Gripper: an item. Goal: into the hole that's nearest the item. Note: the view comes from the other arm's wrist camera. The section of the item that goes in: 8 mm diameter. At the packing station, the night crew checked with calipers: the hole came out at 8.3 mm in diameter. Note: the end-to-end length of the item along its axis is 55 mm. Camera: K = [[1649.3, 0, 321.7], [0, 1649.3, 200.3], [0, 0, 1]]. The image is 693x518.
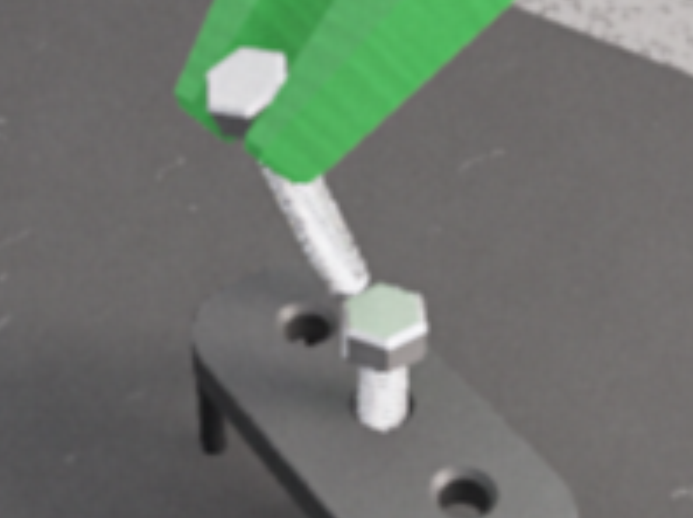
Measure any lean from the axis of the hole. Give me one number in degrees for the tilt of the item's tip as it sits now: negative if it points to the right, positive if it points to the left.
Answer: -16.8°
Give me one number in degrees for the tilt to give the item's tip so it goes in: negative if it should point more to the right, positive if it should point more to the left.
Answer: +16.8°
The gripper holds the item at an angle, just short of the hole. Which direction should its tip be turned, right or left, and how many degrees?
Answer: Left, 16.8 degrees
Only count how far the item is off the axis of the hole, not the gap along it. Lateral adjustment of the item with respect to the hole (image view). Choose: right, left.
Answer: Left
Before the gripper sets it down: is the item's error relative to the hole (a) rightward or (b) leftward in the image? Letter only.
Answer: a
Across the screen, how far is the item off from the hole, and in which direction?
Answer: 6.9 mm to the right
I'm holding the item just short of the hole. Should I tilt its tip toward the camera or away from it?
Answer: Toward the camera.
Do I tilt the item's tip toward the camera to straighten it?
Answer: Yes.
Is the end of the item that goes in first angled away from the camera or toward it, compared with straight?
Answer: away
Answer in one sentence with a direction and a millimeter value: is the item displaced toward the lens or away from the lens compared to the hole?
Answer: It is displaced 7.1 mm away from the lens.
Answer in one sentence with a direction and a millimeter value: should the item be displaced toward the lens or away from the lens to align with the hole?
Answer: It should be displaced 7.1 mm toward the lens.
